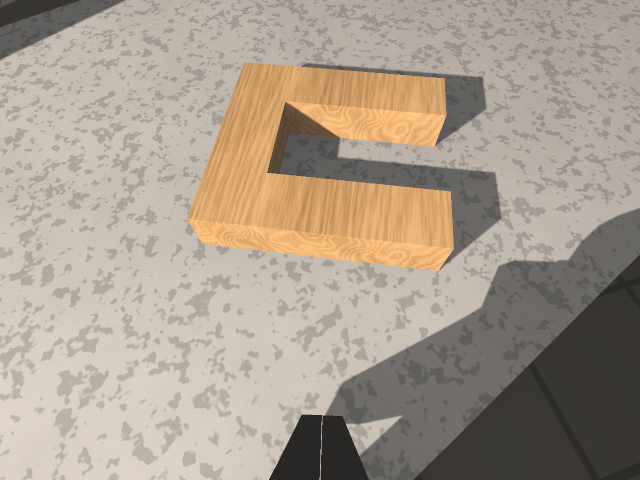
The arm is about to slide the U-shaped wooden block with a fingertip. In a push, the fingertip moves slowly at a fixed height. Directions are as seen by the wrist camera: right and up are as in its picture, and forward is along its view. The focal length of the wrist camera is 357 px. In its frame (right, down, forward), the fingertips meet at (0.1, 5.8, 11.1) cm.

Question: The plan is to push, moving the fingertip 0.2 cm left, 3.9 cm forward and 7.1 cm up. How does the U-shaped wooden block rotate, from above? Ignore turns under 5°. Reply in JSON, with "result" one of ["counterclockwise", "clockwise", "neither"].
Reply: {"result": "neither"}

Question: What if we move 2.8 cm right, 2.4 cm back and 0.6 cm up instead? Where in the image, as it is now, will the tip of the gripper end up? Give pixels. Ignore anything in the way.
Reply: (438, 450)
